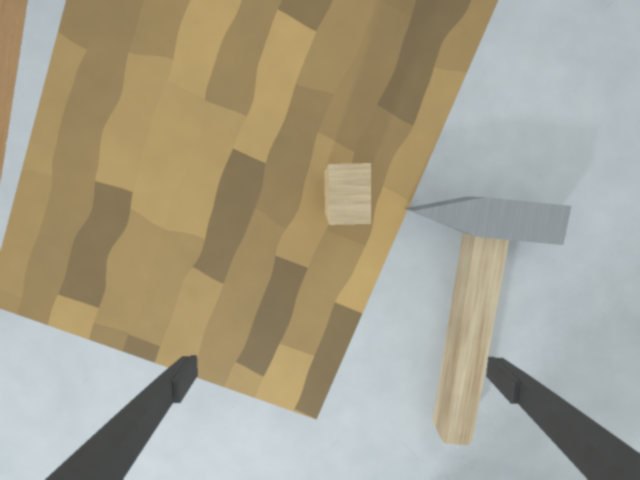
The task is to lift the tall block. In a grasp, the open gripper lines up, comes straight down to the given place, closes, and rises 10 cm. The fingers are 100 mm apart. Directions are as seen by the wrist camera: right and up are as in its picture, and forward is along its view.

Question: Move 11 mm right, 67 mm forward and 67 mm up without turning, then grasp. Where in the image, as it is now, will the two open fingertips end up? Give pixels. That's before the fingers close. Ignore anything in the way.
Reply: (263, 195) and (445, 197)

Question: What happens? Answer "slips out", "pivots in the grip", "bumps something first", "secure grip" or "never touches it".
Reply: never touches it

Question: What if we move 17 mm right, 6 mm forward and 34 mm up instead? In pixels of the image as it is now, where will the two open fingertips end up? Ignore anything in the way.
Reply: (251, 264) and (524, 266)

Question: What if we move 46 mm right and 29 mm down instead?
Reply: (331, 448) and (618, 448)

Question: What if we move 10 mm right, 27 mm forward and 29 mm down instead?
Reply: (244, 410) and (478, 410)

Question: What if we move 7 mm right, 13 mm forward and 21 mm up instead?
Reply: (227, 298) and (486, 300)

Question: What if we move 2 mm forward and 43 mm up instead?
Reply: (200, 239) and (482, 242)

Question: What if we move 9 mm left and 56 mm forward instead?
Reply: (221, 324) and (415, 325)

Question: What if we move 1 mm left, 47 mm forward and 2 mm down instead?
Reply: (231, 332) and (436, 333)
